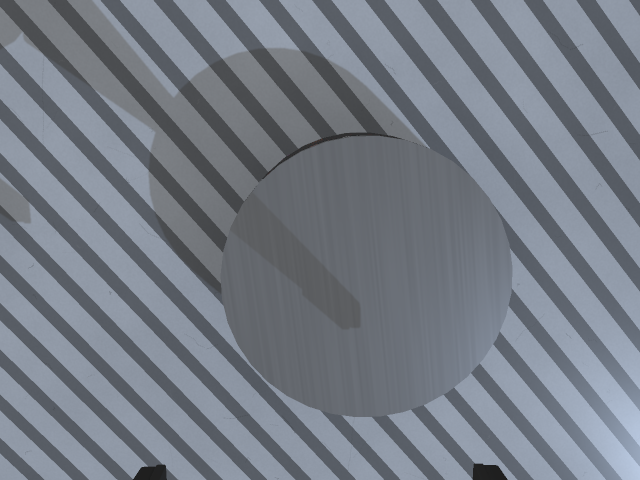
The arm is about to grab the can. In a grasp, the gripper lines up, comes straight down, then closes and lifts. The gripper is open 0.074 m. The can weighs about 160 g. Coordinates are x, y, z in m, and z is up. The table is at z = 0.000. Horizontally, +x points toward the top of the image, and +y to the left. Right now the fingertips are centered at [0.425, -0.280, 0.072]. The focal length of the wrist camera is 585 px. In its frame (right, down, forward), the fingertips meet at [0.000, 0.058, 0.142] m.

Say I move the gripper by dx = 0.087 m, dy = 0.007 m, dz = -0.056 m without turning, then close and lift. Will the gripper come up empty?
Yes.

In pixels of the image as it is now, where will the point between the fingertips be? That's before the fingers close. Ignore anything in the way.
[296, 112]

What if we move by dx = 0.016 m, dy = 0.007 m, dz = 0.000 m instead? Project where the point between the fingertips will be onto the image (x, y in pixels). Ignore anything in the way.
[288, 418]
